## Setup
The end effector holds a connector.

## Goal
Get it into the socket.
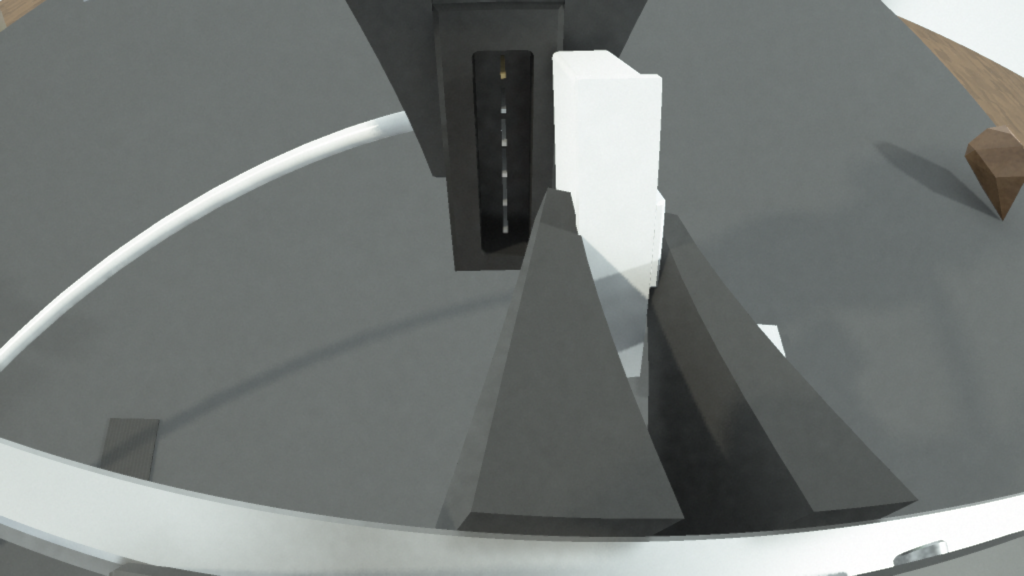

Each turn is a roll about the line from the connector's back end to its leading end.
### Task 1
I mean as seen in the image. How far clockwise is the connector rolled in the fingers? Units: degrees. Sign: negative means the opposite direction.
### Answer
-16
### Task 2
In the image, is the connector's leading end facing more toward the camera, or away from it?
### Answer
away
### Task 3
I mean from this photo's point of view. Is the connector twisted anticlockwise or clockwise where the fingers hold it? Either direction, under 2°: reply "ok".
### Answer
anticlockwise
